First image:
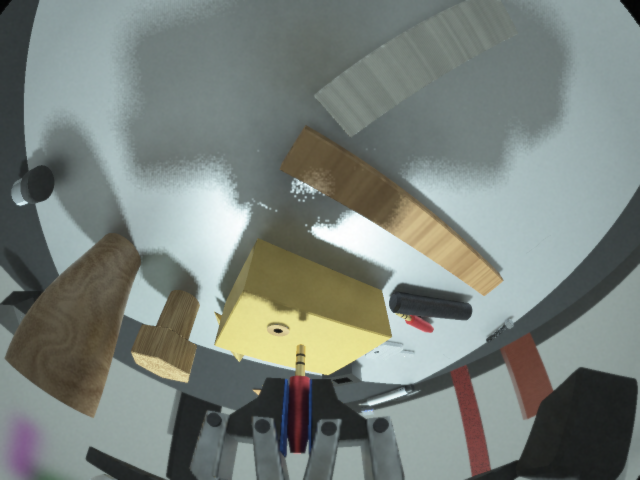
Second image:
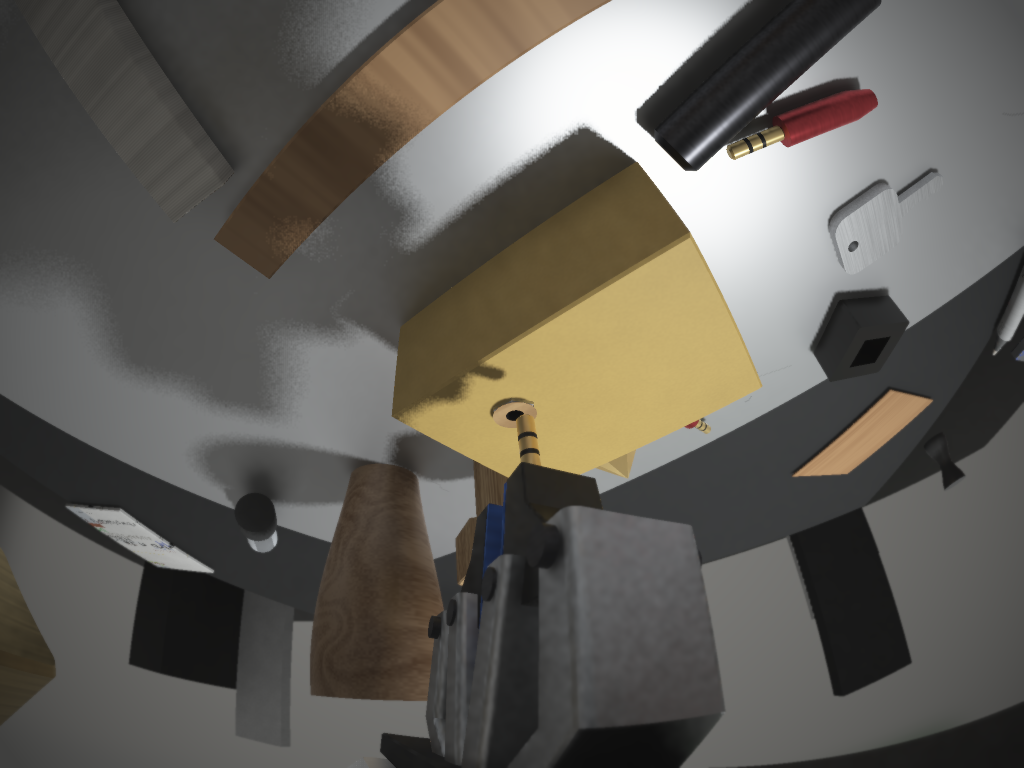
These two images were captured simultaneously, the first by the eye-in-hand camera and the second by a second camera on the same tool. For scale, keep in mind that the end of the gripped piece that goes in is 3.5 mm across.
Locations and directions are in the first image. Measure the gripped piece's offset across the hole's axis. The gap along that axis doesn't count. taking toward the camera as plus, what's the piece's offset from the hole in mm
+4.0 mm
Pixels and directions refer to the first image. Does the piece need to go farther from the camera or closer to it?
Farther from the camera, by 4.0 mm.
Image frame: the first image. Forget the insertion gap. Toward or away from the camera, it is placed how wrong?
Too much toward the camera
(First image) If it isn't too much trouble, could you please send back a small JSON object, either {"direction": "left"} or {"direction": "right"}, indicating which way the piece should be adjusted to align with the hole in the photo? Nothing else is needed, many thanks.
{"direction": "left"}
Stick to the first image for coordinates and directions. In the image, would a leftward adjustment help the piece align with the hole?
Yes
